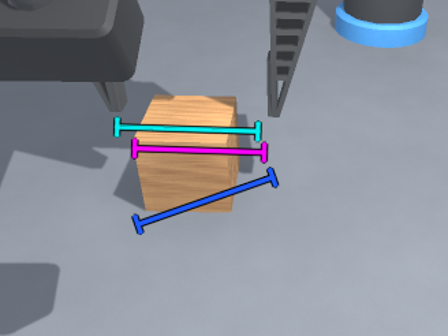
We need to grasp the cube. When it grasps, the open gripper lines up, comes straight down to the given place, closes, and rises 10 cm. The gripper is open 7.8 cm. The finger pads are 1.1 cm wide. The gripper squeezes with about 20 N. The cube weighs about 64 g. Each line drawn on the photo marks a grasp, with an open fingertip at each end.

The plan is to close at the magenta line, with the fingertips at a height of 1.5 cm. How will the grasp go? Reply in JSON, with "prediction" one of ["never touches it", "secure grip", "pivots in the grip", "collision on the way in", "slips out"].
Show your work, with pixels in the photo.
Open fingertips: [134, 148] and [264, 152]
Way in: clear.
The fingers overlap it by 3.2 cm from their tips.
Width at the pads: 4.6 cm
Once gripped, the pads press on it head-on.
Weight: about 64 g
Center of mass: [192, 152], 1.4 cm horizontally from the middle of where it's gripped
The pads can hold that.
Answer: {"prediction": "secure grip"}
